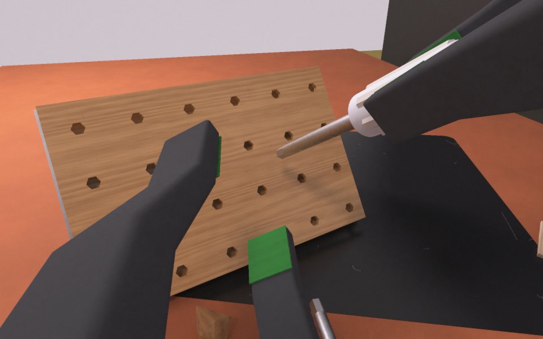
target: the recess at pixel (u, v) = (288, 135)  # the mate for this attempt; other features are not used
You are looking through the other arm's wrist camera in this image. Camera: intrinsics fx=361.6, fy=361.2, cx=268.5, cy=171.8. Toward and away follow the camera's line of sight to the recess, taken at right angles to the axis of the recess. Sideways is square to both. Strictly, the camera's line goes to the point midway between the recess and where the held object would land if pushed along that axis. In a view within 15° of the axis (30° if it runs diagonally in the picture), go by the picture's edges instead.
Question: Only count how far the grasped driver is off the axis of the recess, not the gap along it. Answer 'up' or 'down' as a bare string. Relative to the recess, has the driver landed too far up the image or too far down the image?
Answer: down
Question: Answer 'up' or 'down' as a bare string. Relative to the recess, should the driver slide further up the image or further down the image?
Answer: up
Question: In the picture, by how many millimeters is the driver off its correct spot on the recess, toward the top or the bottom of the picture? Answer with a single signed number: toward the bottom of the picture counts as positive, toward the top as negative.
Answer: +9 mm
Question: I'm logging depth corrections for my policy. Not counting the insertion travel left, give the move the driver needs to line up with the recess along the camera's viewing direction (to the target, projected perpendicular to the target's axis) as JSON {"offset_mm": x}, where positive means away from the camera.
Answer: {"offset_mm": 27}
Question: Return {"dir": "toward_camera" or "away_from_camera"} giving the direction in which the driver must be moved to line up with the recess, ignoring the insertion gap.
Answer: {"dir": "away_from_camera"}
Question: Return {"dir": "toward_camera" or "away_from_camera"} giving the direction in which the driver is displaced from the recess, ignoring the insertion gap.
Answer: {"dir": "toward_camera"}
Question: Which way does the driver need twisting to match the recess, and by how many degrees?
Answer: Clockwise, 23°
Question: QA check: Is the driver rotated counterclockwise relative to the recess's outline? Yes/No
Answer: Yes
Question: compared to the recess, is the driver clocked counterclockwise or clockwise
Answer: counterclockwise
